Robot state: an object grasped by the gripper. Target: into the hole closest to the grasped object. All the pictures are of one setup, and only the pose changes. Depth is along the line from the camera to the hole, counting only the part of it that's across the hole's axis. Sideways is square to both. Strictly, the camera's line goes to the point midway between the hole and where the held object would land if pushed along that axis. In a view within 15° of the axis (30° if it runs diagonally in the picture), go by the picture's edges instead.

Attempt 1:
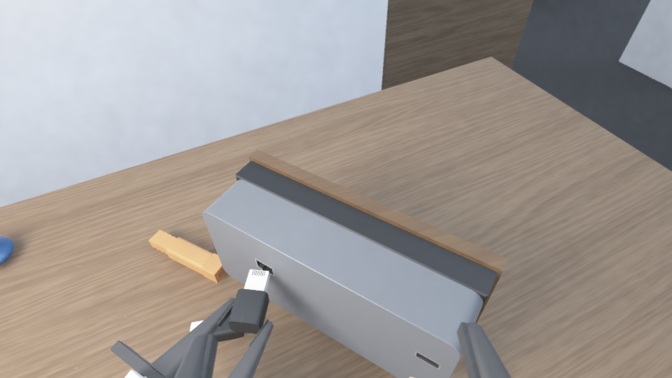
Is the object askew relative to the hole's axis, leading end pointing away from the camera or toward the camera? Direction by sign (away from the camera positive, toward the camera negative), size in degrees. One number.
+14
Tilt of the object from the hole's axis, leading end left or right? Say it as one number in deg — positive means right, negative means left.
-22
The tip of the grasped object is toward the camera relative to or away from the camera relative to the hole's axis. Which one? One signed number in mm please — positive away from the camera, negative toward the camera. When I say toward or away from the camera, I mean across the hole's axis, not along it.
+0.1
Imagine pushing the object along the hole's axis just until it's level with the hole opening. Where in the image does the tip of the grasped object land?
[264, 267]
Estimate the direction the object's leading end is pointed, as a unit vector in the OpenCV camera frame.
[0.11, -0.71, 0.70]
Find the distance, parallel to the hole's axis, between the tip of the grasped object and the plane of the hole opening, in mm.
4.5 mm

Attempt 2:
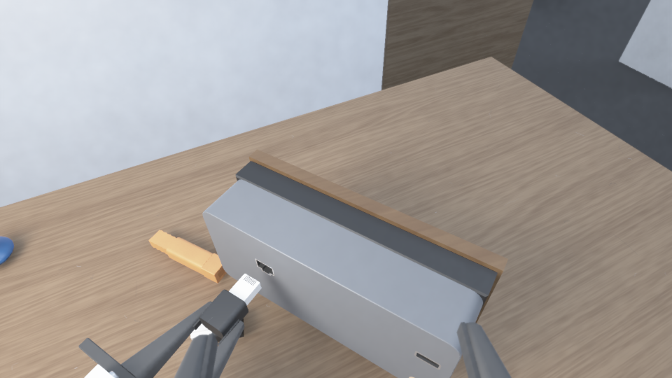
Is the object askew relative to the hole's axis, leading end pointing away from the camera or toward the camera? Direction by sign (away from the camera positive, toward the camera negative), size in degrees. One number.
0
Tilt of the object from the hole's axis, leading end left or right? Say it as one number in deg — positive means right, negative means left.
0
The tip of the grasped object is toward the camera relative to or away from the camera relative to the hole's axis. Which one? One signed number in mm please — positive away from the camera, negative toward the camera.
0.0
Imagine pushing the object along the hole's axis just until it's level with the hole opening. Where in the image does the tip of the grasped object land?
[264, 267]
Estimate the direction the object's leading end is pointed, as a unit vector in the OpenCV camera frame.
[0.53, -0.62, 0.58]
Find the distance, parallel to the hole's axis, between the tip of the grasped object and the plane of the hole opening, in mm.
10.8 mm

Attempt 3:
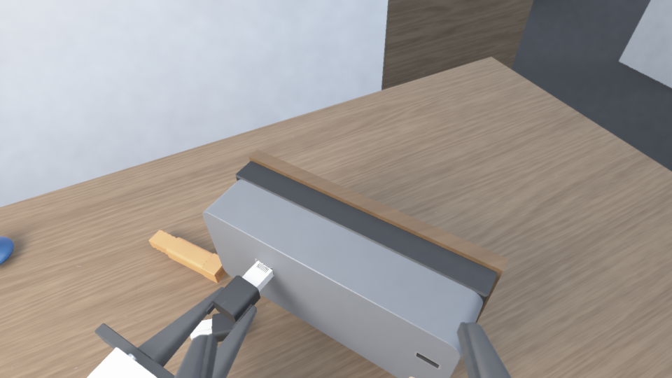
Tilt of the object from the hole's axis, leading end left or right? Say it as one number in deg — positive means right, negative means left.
+2
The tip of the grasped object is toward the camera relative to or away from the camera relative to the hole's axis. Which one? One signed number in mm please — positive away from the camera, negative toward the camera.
-1.3
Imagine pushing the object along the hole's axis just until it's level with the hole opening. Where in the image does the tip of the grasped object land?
[266, 267]
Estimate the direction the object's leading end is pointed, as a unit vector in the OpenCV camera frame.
[0.57, -0.60, 0.57]
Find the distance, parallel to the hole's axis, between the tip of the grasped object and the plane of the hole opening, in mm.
0.4 mm

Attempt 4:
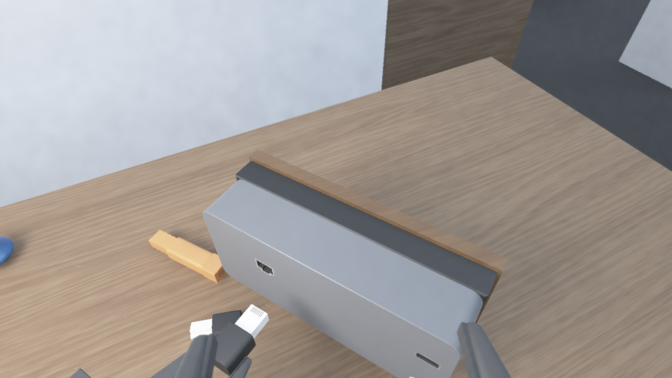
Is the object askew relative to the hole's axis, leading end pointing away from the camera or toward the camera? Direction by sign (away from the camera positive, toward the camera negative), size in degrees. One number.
+2
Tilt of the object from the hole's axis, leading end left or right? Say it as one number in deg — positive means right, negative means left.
+1
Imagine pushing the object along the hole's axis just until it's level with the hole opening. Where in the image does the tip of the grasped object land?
[285, 281]
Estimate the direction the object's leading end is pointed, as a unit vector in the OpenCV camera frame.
[0.53, -0.59, 0.61]
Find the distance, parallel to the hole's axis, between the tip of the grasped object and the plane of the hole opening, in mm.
23.3 mm

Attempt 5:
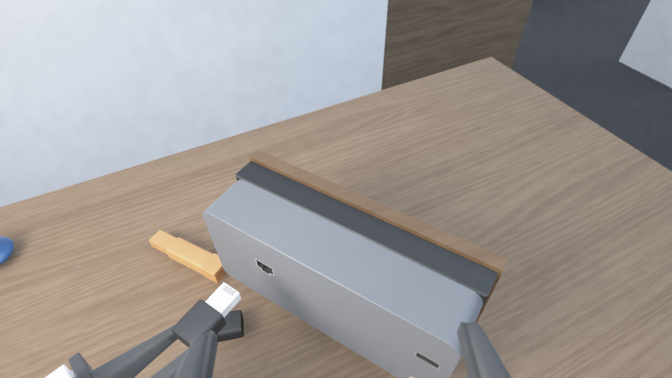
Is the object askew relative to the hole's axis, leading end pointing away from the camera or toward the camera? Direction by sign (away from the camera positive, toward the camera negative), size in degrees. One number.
-1
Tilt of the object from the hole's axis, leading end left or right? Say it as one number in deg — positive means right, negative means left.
+1
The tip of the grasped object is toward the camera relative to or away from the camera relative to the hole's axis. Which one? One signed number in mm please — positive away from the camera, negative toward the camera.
-9.5
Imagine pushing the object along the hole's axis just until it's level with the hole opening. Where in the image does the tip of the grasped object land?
[262, 257]
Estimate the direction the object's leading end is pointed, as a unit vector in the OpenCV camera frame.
[0.55, -0.61, 0.57]
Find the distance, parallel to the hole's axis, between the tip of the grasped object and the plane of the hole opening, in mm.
25.7 mm

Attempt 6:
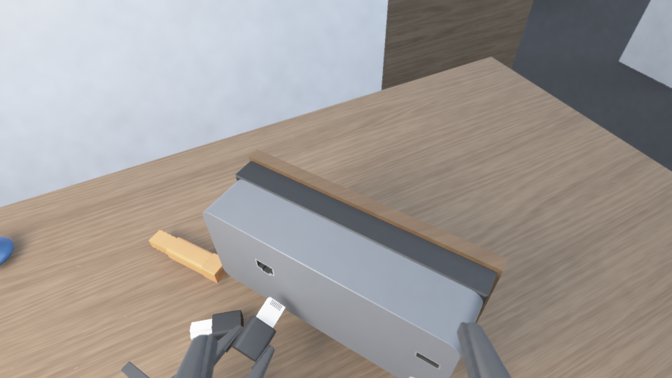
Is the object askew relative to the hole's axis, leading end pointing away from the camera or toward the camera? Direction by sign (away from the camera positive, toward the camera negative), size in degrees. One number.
-6
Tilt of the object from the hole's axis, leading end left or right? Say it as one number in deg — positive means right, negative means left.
-7
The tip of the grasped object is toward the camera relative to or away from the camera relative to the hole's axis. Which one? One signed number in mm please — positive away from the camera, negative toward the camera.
+15.4
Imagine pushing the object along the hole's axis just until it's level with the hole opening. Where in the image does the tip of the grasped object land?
[283, 294]
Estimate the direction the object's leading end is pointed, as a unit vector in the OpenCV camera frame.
[0.47, -0.73, 0.49]
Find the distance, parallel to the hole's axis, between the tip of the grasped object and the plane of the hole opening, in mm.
6.7 mm

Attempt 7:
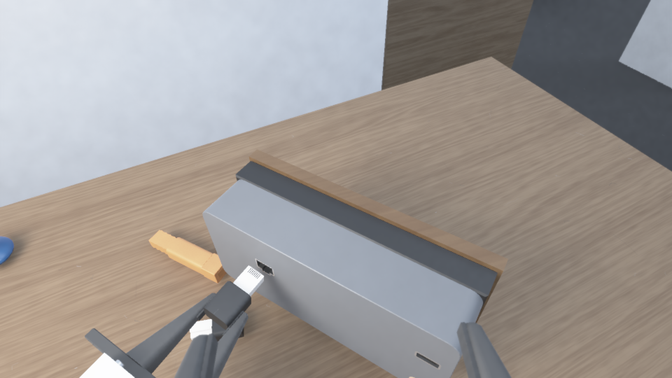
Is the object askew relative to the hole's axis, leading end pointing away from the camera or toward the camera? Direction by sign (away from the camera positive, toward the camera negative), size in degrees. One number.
0
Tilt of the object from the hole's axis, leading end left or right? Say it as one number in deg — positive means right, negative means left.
0
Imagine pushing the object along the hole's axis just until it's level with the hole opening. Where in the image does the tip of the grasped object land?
[262, 265]
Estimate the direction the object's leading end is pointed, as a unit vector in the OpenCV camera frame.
[0.53, -0.62, 0.58]
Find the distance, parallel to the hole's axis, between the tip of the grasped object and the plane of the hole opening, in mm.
5.8 mm

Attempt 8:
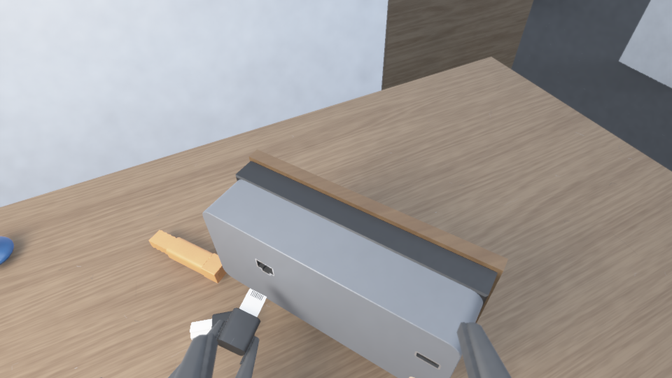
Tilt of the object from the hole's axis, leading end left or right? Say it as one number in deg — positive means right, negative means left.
-13
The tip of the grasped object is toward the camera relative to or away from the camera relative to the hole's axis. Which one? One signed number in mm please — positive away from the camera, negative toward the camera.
+13.2
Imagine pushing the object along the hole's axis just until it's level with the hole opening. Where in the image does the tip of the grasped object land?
[268, 280]
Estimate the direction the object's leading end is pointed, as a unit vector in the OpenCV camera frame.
[0.31, -0.71, 0.64]
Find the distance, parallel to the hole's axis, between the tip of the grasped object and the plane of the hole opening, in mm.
11.2 mm
